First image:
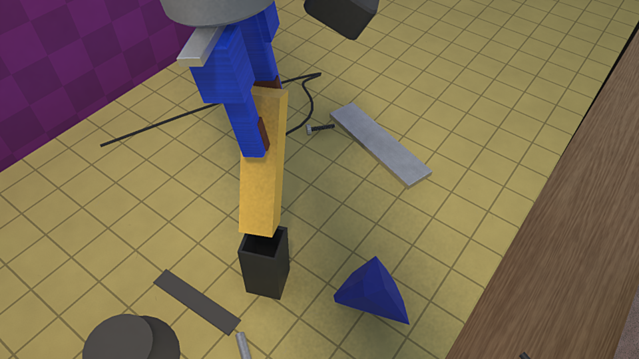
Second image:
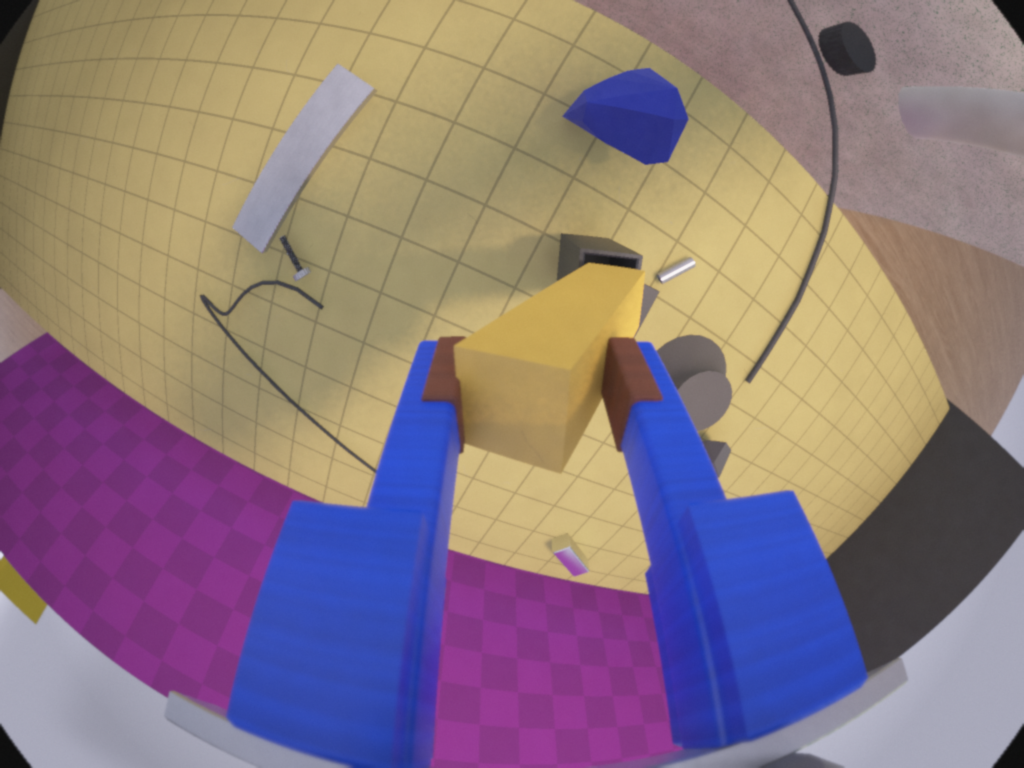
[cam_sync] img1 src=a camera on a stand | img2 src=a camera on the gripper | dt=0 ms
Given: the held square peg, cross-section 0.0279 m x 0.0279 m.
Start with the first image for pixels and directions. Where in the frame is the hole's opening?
[262, 239]
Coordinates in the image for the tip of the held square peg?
[259, 226]
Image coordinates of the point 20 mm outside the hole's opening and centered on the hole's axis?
[261, 226]
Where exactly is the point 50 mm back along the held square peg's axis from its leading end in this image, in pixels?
[262, 171]
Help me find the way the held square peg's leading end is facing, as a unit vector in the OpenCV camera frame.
[-0.09, 0.91, 0.40]
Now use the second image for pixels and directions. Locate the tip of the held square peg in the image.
[614, 294]
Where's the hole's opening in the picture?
[608, 283]
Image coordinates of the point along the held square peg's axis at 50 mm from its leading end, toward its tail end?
[586, 325]
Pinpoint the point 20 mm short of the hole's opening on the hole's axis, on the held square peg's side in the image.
[618, 293]
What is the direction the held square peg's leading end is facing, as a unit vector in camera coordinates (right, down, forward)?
[0.44, -0.44, 0.78]
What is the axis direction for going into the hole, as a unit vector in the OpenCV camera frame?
[-0.01, -0.48, 0.88]
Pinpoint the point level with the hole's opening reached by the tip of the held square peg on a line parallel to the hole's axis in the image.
[605, 285]
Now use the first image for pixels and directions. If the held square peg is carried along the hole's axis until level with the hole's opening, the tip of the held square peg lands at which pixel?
[261, 237]
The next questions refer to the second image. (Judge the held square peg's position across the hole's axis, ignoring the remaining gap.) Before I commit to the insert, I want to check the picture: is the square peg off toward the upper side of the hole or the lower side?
It's off toward the lower side in the picture.
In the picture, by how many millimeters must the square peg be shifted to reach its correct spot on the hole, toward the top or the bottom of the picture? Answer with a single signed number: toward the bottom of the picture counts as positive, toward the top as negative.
-1 mm
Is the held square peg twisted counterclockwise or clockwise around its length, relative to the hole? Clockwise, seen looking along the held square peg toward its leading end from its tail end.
Counterclockwise
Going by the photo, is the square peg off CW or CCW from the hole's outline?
It's off 3° CCW.
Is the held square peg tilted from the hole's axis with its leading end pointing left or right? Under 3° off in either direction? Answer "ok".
Right
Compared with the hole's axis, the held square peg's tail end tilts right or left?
Left
